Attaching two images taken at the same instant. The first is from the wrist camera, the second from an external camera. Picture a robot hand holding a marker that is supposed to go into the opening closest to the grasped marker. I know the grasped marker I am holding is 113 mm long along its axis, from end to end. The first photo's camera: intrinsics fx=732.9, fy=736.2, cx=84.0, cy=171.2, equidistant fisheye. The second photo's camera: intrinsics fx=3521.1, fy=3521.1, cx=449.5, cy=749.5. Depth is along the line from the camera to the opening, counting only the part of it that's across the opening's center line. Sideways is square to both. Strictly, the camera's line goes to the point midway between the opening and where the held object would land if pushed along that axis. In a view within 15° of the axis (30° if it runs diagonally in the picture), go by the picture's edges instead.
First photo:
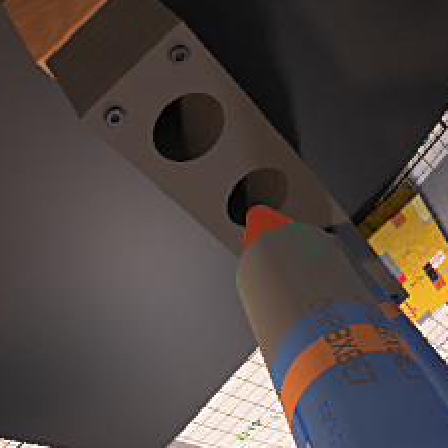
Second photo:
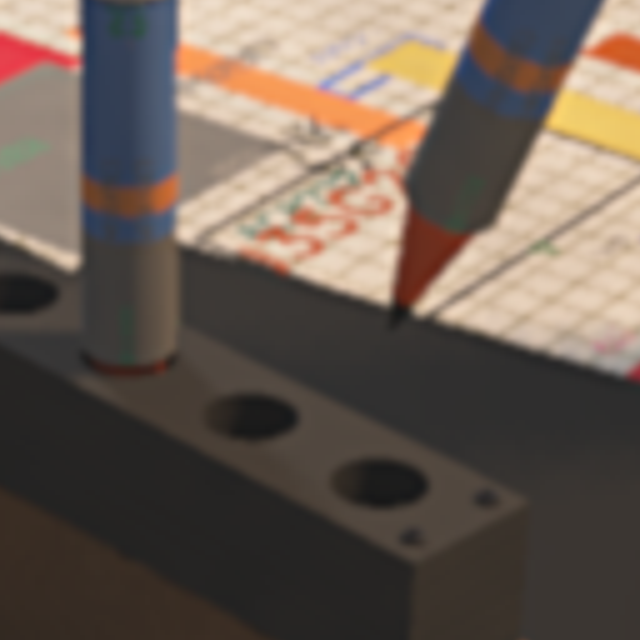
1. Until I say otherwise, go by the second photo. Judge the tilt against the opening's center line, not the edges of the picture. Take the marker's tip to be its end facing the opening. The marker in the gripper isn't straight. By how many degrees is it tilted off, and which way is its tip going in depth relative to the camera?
12°, tip away from the camera

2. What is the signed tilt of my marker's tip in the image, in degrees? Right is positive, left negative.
-18°

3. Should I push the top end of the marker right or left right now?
Left

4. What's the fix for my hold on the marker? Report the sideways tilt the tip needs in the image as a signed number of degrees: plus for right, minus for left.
18°
